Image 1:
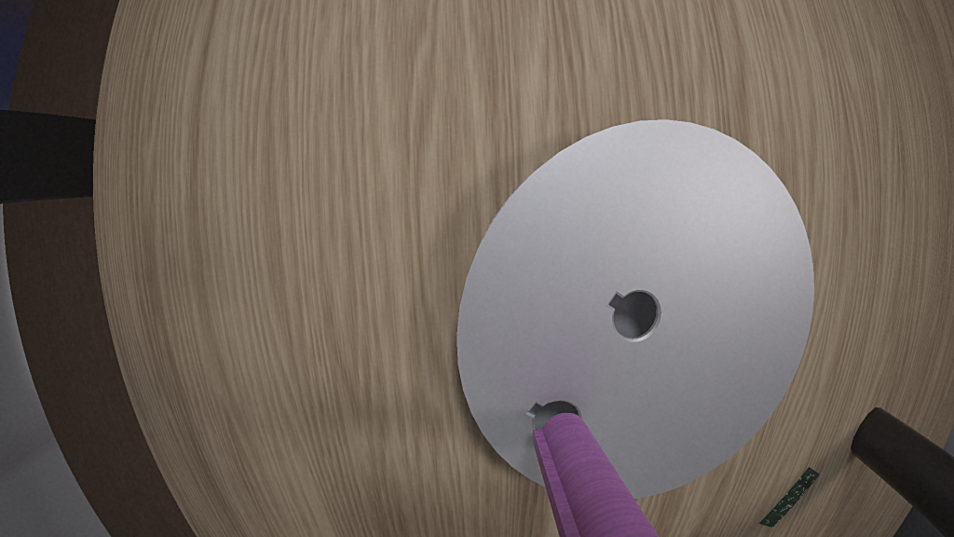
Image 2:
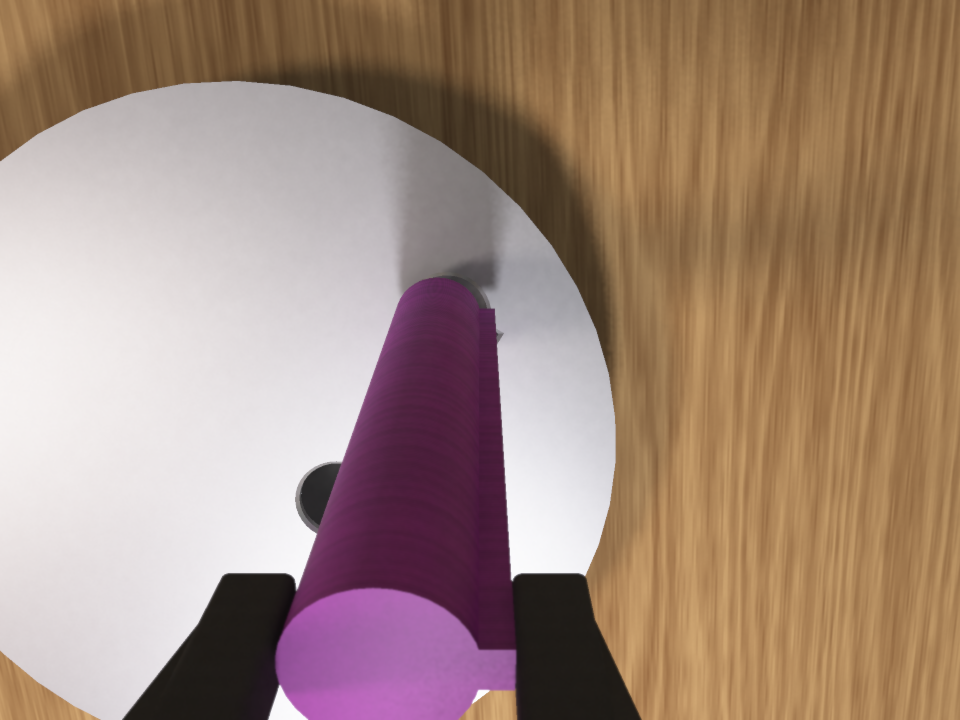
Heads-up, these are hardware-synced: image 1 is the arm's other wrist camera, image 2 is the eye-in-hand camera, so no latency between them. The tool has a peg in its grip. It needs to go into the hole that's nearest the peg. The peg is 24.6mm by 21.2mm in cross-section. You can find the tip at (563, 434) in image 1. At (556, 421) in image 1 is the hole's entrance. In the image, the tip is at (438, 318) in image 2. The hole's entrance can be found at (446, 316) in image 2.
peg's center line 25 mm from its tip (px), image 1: (577, 461)
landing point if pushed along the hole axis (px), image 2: (439, 312)
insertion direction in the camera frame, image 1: [0.05, -0.17, 0.98]
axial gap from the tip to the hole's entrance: 8.9 mm
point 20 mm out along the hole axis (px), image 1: (563, 447)

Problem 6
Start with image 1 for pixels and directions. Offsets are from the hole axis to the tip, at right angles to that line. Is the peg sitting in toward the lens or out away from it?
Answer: out

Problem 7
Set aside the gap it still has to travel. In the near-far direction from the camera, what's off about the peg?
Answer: It's too far from the camera.

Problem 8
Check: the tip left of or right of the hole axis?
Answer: right

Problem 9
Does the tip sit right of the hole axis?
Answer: yes
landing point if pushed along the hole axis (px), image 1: (560, 423)
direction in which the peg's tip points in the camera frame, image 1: [0.01, -0.01, 1.00]

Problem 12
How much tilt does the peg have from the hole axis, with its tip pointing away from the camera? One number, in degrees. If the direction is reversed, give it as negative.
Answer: 8

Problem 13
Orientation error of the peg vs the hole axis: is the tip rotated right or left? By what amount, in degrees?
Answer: 5° left
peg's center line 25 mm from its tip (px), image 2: (431, 357)
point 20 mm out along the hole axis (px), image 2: (445, 331)

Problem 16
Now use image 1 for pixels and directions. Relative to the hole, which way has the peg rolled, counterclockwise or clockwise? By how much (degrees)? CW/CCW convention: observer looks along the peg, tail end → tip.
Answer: 31° counterclockwise

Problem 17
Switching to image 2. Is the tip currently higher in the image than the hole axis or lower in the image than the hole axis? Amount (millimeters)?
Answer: 1.1 mm higher

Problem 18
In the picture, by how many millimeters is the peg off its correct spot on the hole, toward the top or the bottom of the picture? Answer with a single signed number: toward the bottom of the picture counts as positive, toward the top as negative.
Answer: -1.1 mm

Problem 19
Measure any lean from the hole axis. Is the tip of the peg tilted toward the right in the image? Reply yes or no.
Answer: yes

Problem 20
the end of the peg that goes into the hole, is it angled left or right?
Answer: right
